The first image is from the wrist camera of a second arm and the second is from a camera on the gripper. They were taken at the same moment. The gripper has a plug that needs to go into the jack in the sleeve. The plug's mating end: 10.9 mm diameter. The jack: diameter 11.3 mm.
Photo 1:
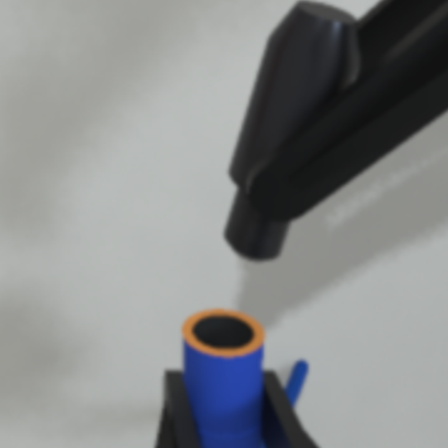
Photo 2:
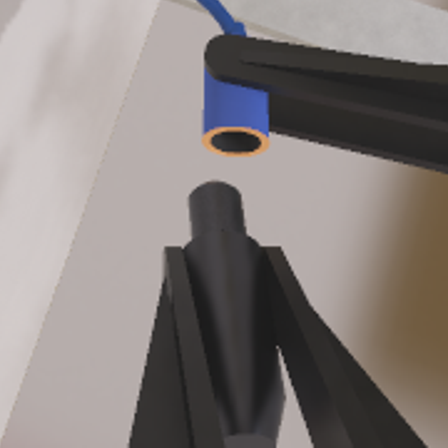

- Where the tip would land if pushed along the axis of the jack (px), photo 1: (248, 317)

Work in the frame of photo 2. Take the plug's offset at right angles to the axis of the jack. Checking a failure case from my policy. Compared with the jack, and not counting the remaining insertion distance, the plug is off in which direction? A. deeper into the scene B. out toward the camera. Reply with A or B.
B

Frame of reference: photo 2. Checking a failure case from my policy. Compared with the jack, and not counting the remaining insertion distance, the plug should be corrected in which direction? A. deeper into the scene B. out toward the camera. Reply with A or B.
A
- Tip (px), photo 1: (249, 249)
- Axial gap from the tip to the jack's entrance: 0.014 m
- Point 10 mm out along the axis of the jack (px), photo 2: (235, 186)
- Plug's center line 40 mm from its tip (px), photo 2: (238, 401)
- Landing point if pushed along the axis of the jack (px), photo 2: (214, 129)
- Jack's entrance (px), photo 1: (223, 331)

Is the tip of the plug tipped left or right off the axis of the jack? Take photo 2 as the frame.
Left

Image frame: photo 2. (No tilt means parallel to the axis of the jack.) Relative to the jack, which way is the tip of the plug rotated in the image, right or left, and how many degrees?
Left, 7 degrees
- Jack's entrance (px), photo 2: (235, 142)

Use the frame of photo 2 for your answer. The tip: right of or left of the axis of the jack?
Left

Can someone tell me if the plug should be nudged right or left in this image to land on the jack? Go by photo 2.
It should be nudged right.
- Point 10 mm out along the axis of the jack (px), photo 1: (223, 281)
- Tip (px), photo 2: (213, 192)

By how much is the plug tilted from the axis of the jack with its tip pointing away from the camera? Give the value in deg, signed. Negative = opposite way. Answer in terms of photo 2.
13

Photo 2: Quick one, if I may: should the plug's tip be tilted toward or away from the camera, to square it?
Toward

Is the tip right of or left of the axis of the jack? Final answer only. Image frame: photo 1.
Right

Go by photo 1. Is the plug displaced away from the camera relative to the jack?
Yes

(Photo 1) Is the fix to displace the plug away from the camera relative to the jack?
No
